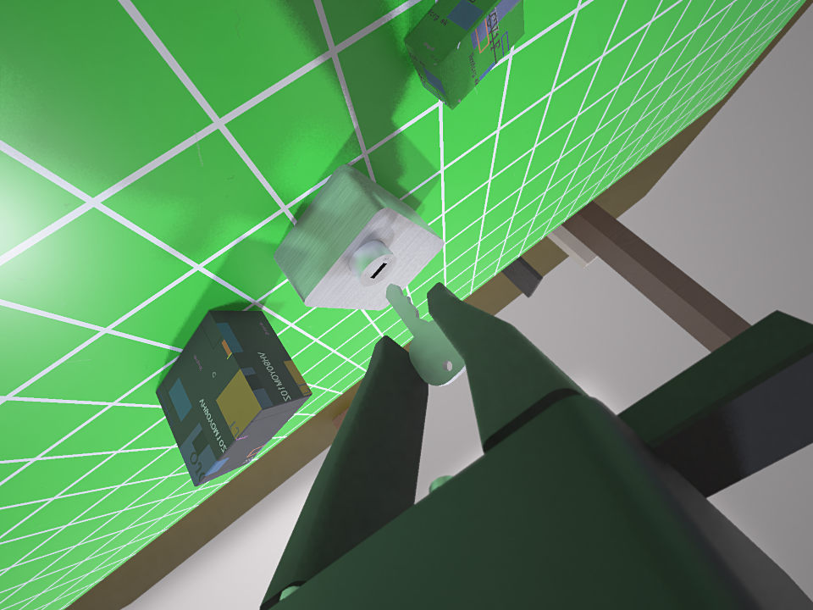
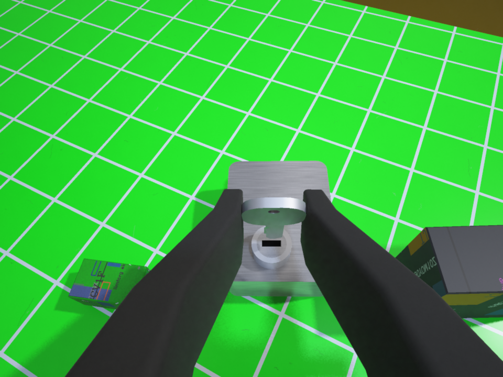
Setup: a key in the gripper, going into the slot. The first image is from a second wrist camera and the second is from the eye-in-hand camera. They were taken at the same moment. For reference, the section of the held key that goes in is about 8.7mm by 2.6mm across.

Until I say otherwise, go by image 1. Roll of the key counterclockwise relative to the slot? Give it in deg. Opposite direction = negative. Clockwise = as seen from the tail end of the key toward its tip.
0

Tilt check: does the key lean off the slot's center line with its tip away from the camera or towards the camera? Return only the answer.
Away

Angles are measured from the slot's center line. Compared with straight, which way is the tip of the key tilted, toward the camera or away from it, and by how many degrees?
Away from the camera, 10°

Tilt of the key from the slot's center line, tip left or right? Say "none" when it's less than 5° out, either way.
none

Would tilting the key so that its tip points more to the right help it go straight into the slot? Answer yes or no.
no

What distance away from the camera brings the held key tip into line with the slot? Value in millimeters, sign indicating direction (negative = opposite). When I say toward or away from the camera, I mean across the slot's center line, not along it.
-0.1
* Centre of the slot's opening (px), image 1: x=378, y=270
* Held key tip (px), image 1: x=390, y=286
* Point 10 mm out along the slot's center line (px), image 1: x=391, y=286
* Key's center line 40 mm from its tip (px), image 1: x=442, y=356
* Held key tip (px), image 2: x=272, y=235
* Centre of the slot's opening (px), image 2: x=271, y=243
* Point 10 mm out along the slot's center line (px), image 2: x=271, y=235
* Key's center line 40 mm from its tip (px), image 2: x=273, y=210
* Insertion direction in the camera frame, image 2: [0.03, 0.52, 0.85]
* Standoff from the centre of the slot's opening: 9.4 mm
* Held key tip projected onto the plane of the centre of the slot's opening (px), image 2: x=272, y=243
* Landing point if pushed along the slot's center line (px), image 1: x=378, y=271
